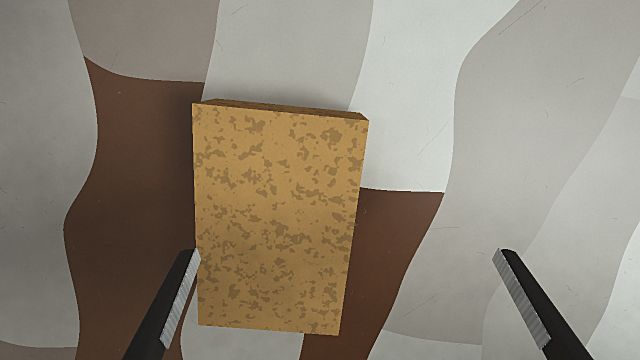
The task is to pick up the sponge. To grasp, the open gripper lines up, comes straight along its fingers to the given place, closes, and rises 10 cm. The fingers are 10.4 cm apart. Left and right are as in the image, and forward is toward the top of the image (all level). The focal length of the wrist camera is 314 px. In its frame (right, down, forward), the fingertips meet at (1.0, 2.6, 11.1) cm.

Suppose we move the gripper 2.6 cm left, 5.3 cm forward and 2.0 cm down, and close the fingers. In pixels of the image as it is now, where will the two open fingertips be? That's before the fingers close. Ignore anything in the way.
(129, 95) and (417, 96)

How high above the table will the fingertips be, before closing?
3.1 cm

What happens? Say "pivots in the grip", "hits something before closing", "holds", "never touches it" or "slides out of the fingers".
never touches it

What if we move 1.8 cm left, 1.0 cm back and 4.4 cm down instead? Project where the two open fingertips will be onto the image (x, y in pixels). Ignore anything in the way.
(196, 223) and (406, 223)

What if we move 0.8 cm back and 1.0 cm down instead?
(210, 258) and (477, 259)
